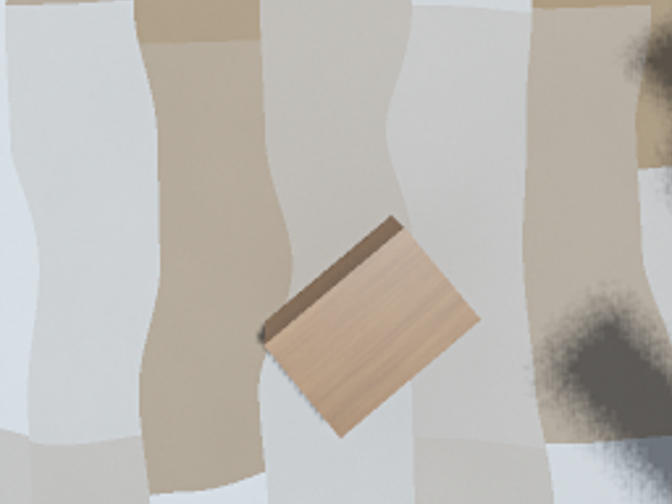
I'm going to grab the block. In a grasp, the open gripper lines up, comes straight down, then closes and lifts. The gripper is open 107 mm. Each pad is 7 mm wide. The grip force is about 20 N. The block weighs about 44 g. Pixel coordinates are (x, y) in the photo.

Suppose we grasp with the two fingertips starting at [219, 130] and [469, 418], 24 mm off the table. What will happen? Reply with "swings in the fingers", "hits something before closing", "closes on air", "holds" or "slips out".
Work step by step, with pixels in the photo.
Way in: clear.
The fingers overlap it by 22 mm from their tips.
Width at the pads: 32 mm
Once gripped, the pads press on it head-on.
Weight: about 44 g
Center of mass: [367, 320], 4 mm horizontally from the middle of where it's gripped
The pads can hold that.
Answer: holds
